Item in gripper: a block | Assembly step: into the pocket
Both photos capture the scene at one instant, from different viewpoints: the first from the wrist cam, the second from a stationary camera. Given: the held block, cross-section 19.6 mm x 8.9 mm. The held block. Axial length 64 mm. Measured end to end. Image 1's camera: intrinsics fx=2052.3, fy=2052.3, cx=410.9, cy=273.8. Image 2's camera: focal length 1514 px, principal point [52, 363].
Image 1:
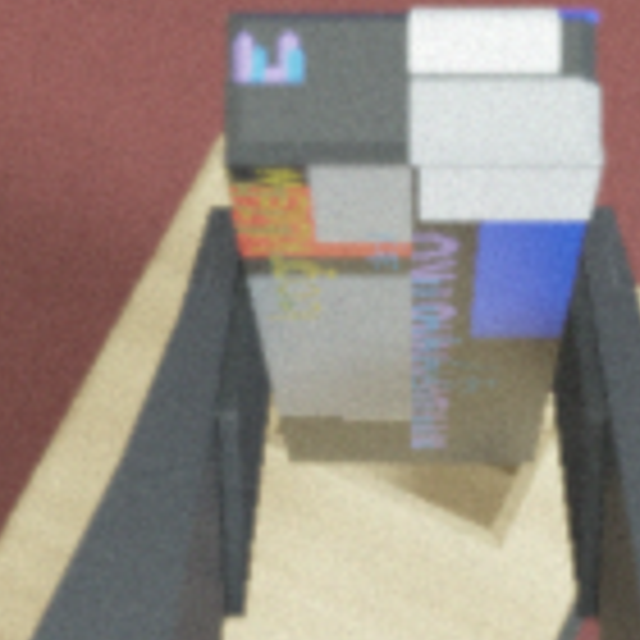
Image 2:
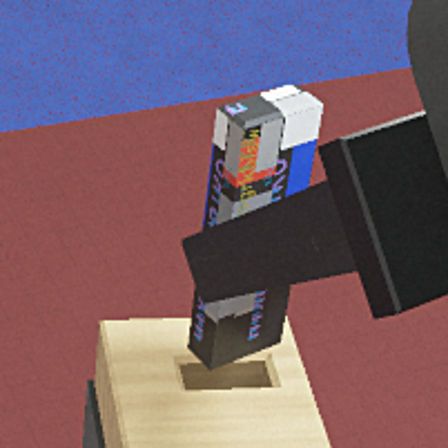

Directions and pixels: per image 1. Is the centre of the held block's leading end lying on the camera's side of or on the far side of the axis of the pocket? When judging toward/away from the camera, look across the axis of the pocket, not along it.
camera's side

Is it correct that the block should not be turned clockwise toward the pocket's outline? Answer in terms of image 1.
No

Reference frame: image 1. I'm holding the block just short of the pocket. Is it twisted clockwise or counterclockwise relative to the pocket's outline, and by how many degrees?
Counterclockwise, 25 degrees.
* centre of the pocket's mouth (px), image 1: [405, 427]
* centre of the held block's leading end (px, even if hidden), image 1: [411, 414]
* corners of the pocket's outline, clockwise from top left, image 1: [323, 330], [538, 428], [491, 528], [273, 427]
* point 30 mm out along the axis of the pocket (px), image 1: [404, 314]
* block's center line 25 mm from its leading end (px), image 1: [411, 316]
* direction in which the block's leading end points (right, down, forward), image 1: [0.00, 0.34, 0.94]
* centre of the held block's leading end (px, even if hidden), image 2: [233, 348]
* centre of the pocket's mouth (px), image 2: [226, 370]
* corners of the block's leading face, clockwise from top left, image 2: [192, 351], [256, 327], [274, 345], [210, 370]
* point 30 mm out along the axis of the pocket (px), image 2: [241, 265]
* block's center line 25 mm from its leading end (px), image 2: [247, 259]
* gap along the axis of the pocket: 7.1 mm
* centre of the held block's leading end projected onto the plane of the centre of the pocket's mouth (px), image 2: [230, 372]
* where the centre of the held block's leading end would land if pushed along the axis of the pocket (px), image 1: [411, 437]
